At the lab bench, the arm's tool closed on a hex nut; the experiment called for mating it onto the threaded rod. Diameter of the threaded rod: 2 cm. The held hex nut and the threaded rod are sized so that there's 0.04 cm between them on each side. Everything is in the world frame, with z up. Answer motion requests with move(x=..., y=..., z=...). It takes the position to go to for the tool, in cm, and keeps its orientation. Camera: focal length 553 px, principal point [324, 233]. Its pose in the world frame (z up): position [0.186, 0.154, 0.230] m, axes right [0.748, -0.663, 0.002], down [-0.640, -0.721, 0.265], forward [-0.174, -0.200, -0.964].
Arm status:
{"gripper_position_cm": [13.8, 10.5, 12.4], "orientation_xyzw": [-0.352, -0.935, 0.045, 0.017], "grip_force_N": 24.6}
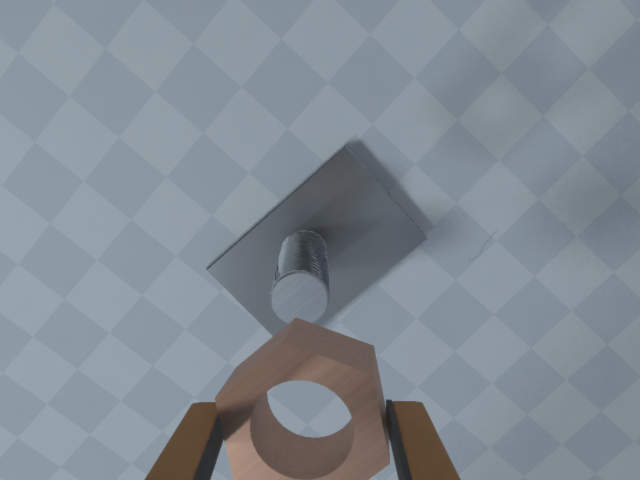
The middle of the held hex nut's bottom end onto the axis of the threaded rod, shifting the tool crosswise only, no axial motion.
move(x=13.4, y=10.9, z=12.4)

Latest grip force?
24.6 N

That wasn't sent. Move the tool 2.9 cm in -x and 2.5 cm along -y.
move(x=10.9, y=8.0, z=12.4)
